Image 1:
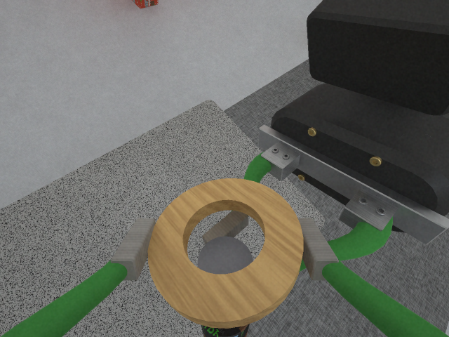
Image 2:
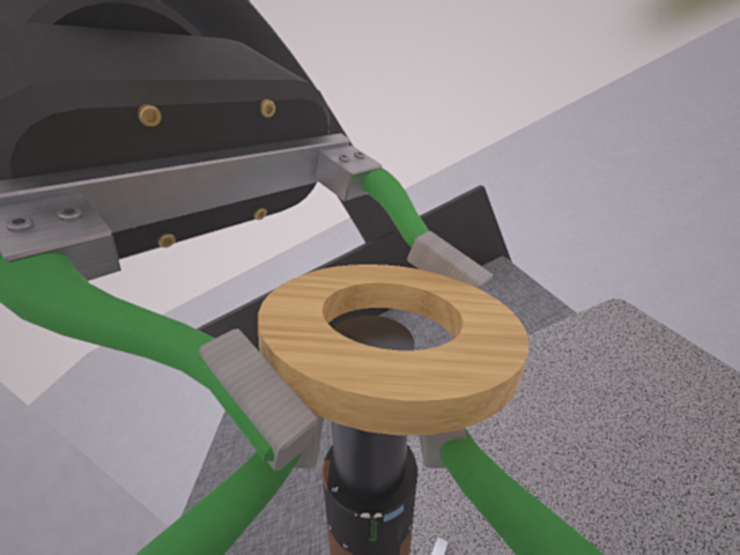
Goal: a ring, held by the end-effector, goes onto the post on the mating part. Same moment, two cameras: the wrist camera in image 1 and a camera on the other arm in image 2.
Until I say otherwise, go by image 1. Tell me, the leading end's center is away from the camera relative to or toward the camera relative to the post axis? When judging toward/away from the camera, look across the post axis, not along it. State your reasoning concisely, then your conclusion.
Image 1: leading end at (225, 241), post at (225, 261)
Image 2: leading end at (389, 338), post at (369, 340)
Let g be the gap along the axis, d the offset away from image 1's camera, and s the offset to the right in image 1
s ≈ 0.1 mm
In image 1 it looks 7.2 mm out along the axis: 0.44 g + 0.9 d = 7.2
In image 2 it looks 0.4 mm out along the axis: 0.79 g - 0.41 d - 0.46 s = 0.4
Solving: g = 3.8 mm, d = 6.2 mm
Answer: Away
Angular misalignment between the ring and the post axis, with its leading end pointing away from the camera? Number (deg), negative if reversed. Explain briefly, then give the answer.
If it were straight, the ring would be seen about 30° from end-on
It's seen about 30° from end-on
Its tail end leans 30 - 30 = 0°
Answer: 0
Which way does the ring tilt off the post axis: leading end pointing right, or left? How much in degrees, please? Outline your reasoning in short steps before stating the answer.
Leading end at (225, 241)
10 mm back along its center line: (222, 228)
If it were straight, that would be at (225, 227)
The difference has a component of 3.4 px left
At about 2.67 px/mm, that's 3.4 / 2.67 = 1.3 mm
Its tail end leans asin(1.3 / 10) = 7° that way, so its leading end points right
Answer: Right, 7°
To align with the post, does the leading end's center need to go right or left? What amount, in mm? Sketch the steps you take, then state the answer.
Leading end at (225, 241), post at (225, 261)
Gap along the axis ≈ 3.8 mm
Pushed straight on, it lands at (225, 246)
Its miss has a component of 0.3 px right
Scale that way ≈ 2.47 px/mm
Offset = 0.3 / 2.47 = 0.1 mm
Answer: Left, 0.1 mm
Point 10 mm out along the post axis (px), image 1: (225, 248)
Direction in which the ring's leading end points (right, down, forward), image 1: [0.13, 0.74, 0.66]
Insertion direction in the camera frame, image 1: [0.00, 0.75, 0.66]
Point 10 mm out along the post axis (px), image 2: (369, 306)
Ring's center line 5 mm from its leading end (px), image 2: (391, 319)
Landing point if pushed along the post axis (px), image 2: (388, 351)
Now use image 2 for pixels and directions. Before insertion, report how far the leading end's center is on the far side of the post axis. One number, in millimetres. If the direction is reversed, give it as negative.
-4.0
